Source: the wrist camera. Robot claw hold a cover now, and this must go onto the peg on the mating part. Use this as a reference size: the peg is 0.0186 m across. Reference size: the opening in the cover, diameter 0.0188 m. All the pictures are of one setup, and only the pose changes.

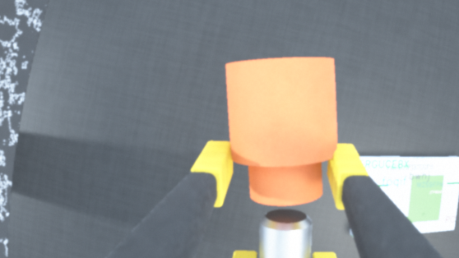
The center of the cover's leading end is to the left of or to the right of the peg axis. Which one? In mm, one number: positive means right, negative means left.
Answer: -0.1
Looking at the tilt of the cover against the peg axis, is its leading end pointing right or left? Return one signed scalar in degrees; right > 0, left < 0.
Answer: 4.1
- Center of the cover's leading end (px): [286, 194]
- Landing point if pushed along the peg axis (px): [285, 218]

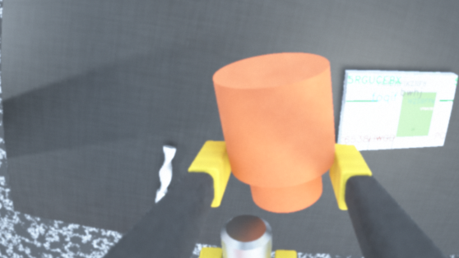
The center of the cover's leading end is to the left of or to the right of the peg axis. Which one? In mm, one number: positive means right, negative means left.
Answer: 14.6
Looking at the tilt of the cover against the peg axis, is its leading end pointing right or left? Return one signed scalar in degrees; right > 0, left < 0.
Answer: 7.7
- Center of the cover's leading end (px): [287, 191]
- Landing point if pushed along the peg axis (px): [286, 219]

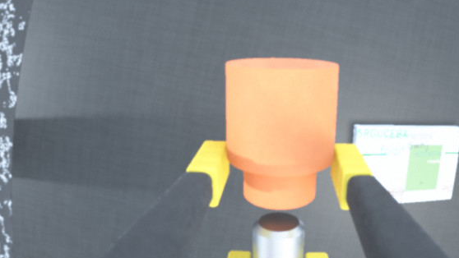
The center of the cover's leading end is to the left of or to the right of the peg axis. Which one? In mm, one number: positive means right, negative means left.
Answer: 0.0
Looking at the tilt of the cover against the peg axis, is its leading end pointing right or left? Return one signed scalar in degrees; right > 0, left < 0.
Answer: 0.0
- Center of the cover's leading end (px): [279, 193]
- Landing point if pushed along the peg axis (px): [278, 221]

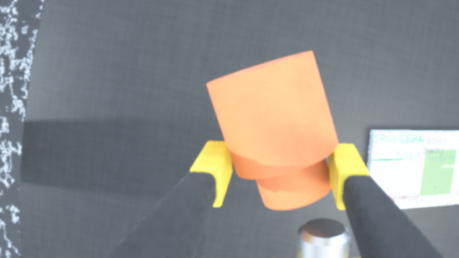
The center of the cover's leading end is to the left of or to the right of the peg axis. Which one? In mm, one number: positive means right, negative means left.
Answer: -9.8
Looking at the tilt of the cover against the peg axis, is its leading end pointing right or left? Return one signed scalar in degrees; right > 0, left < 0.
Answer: 18.0
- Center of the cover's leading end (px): [298, 192]
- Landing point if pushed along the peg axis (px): [296, 223]

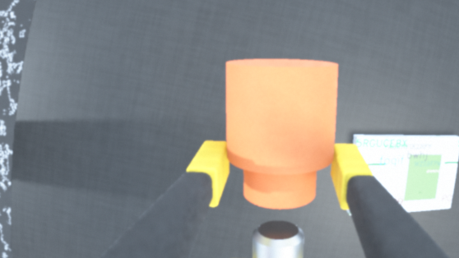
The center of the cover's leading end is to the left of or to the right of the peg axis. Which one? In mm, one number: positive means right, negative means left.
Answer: 0.1
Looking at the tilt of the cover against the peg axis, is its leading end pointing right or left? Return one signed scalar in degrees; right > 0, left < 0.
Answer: 0.3
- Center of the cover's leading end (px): [279, 193]
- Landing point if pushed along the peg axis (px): [278, 229]

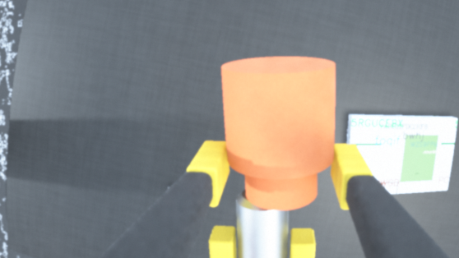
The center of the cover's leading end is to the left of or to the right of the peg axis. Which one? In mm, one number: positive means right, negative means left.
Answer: 6.5
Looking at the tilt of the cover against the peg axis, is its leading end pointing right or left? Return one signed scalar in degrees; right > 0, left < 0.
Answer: 2.5
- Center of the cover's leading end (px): [281, 193]
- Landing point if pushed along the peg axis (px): [281, 195]

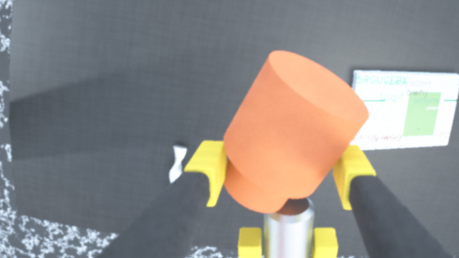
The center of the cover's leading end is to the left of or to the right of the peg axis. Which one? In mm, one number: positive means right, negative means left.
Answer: -13.0
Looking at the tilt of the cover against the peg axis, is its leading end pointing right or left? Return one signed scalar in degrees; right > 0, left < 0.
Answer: -27.6
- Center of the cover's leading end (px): [253, 186]
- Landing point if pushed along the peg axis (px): [253, 204]

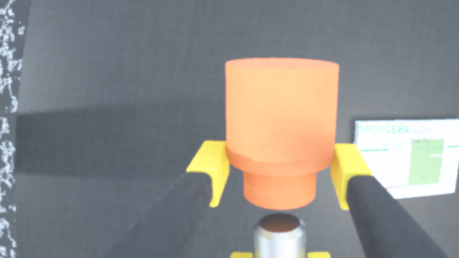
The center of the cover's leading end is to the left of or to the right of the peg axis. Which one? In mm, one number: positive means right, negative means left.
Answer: 0.0
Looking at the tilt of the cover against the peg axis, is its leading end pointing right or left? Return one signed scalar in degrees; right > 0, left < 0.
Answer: -1.6
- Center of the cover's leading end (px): [279, 193]
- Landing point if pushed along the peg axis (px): [279, 222]
